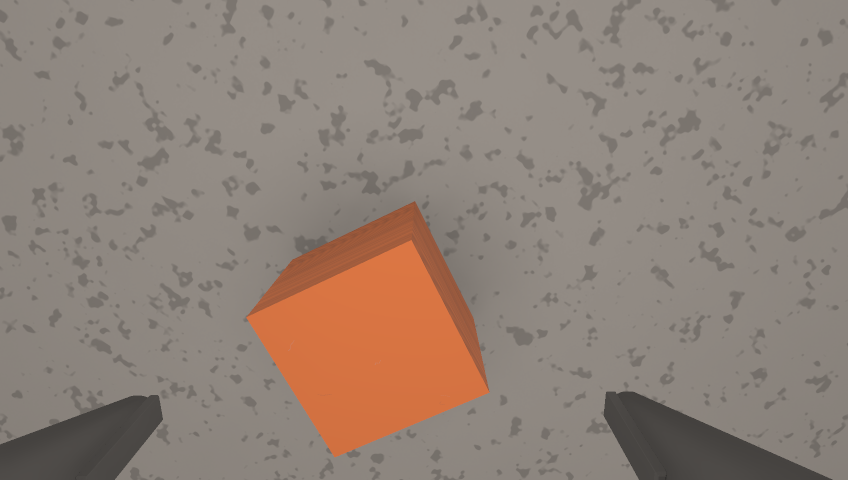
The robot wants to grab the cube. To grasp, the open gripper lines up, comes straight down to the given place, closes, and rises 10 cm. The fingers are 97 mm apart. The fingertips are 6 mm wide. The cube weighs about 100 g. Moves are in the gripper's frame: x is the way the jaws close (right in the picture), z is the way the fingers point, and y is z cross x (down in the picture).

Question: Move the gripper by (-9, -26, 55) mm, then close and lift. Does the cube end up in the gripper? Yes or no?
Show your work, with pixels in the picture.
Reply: Open fingertips: (208, 228) and (522, 225)
Their height above the table: 19 mm
Way in: clear.
The fingers overlap it by 30 mm from their tips.
They meet a corner or a slope.
That's too steep for friction to hold.
Answer: No

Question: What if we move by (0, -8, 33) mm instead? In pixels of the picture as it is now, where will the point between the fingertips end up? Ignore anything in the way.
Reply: (391, 310)

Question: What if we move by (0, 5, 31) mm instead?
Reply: (391, 355)

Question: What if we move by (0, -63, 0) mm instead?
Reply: (371, 107)

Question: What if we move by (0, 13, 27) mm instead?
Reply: (391, 386)

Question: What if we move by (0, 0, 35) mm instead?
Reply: (392, 333)

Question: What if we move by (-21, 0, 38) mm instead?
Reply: (322, 328)
